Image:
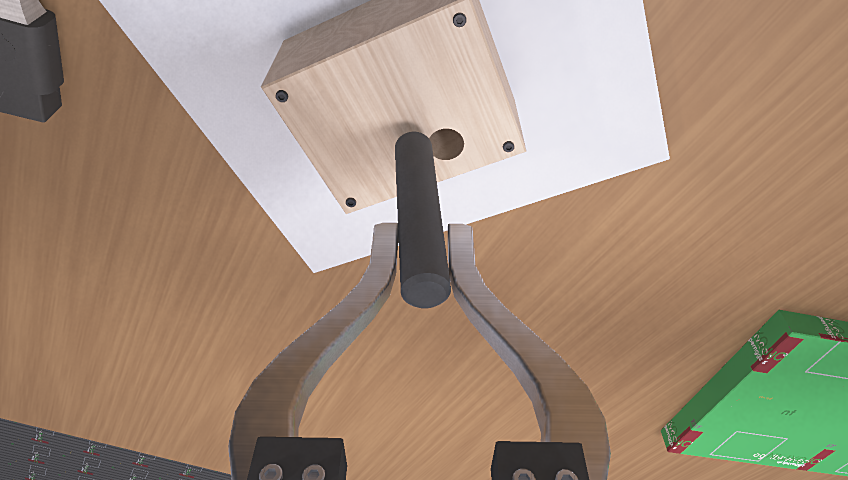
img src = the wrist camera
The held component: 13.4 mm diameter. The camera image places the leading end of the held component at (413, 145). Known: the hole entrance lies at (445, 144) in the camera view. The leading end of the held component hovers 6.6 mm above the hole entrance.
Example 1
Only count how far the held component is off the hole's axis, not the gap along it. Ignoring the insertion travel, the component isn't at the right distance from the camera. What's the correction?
Move it farther from the camera.
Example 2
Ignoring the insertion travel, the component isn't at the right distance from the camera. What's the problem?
It's too close to the camera.
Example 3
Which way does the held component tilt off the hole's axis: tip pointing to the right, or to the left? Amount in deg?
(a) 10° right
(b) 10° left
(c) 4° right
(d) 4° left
d
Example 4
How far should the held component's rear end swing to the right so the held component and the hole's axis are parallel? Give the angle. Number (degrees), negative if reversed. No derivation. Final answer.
-4
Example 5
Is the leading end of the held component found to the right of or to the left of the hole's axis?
Left
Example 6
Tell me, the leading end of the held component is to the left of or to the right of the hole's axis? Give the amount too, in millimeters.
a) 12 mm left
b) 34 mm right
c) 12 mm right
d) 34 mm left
a
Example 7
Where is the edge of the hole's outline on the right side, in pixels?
(464, 144)
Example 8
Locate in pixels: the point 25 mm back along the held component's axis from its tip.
(416, 186)
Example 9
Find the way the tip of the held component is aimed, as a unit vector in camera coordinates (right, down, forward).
[-0.06, -0.67, 0.74]
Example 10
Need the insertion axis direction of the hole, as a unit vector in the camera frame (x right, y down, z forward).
[0.01, -0.67, 0.74]
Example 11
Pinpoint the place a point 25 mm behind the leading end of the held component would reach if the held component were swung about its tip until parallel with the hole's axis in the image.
(411, 186)
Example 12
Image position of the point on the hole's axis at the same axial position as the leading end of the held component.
(446, 154)
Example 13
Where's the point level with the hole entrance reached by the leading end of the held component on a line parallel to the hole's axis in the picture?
(413, 136)
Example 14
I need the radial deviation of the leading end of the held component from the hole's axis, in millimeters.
13
